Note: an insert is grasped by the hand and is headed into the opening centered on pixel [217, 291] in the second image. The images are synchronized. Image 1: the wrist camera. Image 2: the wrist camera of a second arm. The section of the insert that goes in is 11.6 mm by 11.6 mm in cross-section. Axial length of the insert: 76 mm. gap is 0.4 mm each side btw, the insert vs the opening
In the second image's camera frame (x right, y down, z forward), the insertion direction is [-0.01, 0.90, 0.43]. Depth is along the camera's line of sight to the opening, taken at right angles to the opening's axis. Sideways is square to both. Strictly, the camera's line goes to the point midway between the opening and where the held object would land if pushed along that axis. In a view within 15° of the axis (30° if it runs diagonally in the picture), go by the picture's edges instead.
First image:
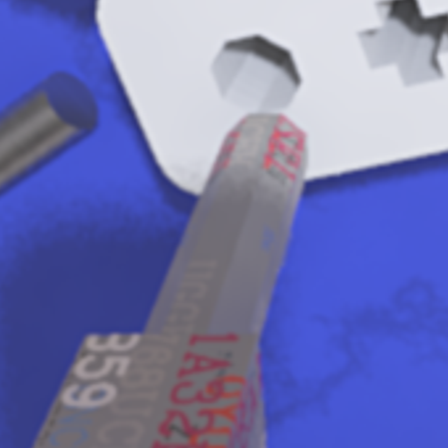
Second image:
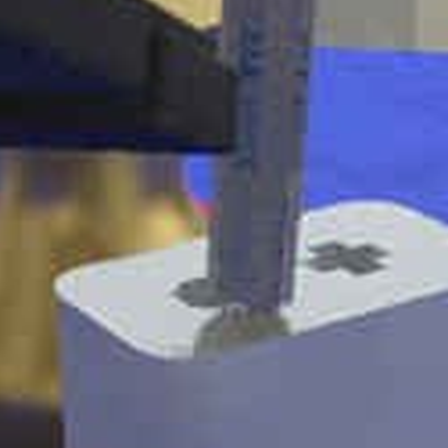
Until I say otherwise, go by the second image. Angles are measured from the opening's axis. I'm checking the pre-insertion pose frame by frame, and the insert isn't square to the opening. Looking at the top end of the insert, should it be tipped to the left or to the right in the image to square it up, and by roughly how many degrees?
To the left, about 4°
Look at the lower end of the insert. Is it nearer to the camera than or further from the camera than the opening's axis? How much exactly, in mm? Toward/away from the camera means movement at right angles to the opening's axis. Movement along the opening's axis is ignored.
9 mm nearer
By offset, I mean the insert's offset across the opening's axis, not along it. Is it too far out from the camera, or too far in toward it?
Too far in toward the camera, 9 mm.
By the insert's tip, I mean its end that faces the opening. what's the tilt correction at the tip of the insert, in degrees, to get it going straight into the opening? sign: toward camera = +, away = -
-3°
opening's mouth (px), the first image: [256, 75]
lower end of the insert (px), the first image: [267, 149]
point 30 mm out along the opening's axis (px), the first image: [189, 193]
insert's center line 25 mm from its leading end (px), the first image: [232, 249]
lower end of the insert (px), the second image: [249, 298]
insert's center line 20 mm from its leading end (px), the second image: [258, 157]
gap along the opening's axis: 3 mm
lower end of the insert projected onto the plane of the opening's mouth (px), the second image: [249, 317]
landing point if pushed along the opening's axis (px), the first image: [272, 138]
